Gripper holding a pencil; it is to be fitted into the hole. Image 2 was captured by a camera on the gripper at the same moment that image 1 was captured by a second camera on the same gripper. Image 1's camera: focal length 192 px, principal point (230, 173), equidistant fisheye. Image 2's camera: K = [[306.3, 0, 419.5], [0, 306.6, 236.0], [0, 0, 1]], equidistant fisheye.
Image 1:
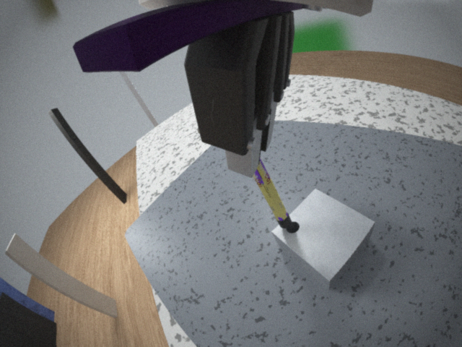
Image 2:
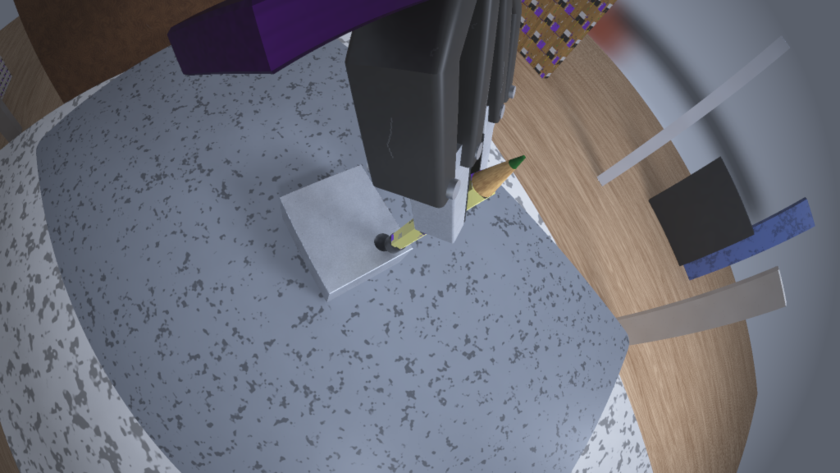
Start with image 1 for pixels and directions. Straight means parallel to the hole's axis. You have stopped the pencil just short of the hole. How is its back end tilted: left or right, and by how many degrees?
Left, 4°
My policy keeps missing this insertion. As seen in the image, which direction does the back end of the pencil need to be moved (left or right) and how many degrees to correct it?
Right, 4 degrees
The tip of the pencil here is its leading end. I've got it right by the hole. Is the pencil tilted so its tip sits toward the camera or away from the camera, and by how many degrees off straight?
Tip toward the camera, 7°
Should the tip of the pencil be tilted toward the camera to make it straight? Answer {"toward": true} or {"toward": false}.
{"toward": false}
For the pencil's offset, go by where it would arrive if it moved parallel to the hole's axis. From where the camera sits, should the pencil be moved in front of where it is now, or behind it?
in front
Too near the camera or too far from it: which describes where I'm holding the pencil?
Too far from it.
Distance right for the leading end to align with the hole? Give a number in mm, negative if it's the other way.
4.0
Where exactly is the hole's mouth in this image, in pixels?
(292, 227)
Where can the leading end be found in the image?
(286, 223)
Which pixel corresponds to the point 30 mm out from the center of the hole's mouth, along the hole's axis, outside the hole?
(284, 204)
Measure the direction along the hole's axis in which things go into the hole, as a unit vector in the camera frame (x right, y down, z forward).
[0.41, 0.71, 0.58]
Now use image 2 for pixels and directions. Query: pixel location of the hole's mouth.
(383, 242)
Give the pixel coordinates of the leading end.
(392, 245)
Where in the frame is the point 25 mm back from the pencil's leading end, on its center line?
(409, 233)
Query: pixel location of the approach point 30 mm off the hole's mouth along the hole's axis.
(398, 220)
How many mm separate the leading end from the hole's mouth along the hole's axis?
3.6 mm
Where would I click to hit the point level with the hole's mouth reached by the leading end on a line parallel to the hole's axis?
(390, 247)
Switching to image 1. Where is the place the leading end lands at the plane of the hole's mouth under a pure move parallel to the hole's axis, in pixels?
(286, 226)
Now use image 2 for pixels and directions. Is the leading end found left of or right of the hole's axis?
right
